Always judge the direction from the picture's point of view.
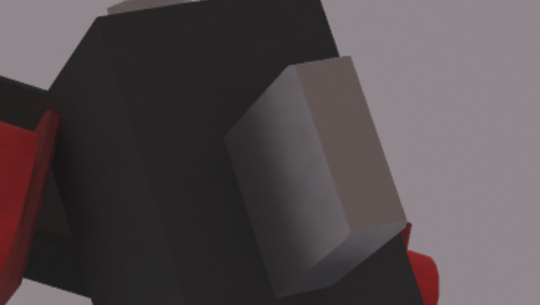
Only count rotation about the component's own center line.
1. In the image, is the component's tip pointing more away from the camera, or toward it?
Toward
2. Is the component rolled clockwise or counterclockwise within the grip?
Counterclockwise
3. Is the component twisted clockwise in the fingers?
No
